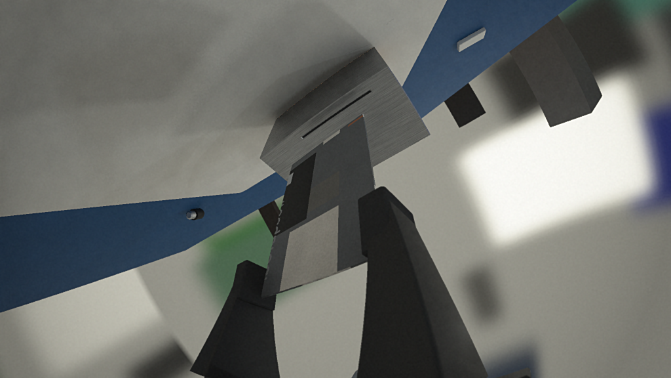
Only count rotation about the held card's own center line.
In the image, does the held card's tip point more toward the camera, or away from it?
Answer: away

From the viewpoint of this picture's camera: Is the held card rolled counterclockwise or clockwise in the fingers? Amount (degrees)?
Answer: 1° clockwise

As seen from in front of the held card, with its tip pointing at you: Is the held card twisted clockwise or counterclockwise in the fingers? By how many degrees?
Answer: 1° counterclockwise
